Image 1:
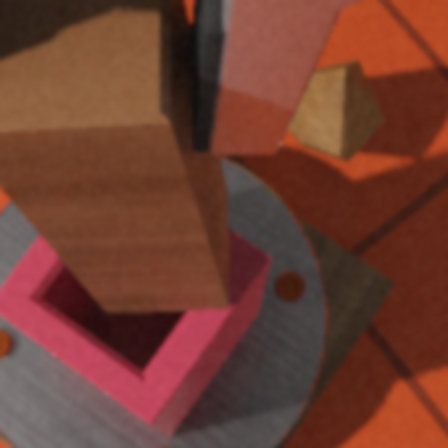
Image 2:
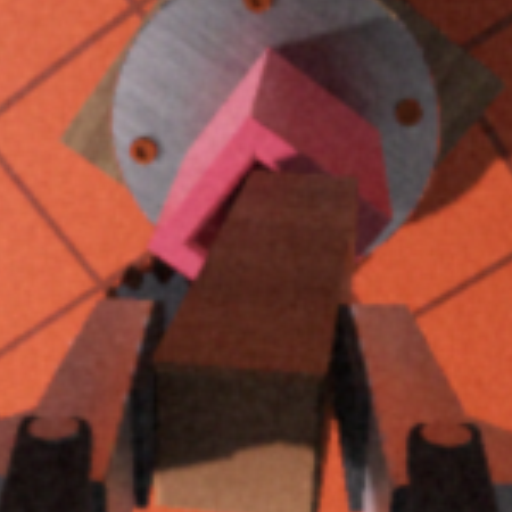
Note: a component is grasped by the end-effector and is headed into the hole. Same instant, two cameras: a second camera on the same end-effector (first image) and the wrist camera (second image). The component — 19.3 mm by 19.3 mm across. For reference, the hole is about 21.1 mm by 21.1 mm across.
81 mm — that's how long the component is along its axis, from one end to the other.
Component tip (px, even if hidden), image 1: (168, 252)
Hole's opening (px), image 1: (128, 281)
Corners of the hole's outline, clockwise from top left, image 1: (114, 194), (219, 265), (143, 371), (38, 296)
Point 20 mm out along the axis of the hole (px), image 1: (117, 257)
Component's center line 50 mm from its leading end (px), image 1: (117, 144)
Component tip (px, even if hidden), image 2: (304, 223)
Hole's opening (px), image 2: (268, 234)
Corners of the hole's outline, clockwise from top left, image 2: (257, 159), (347, 225), (279, 305), (190, 243)
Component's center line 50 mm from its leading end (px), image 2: (270, 335)
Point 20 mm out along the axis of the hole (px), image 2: (261, 278)
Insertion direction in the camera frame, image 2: [0.08, -0.40, 0.91]
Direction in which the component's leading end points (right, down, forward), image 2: [0.15, -0.35, 0.93]
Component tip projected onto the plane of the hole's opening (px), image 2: (304, 216)
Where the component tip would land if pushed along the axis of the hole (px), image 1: (169, 257)

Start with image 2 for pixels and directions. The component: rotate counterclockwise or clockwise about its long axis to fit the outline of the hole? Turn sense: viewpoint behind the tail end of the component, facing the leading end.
Clockwise

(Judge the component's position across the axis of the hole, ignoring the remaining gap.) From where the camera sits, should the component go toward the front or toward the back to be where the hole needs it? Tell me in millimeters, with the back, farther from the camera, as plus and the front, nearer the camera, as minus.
+4 mm

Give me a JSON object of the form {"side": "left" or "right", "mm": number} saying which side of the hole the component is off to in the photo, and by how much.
{"side": "right", "mm": 6}

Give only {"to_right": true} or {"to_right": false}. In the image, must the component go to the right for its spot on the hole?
{"to_right": false}

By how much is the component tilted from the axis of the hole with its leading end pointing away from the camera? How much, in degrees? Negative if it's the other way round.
3

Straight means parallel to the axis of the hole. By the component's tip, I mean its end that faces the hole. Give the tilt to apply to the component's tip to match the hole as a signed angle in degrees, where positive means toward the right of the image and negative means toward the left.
-4°

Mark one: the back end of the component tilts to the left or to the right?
left

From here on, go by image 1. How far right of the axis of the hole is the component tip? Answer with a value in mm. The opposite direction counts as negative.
7

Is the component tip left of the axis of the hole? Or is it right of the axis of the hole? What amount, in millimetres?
Right, 7 mm
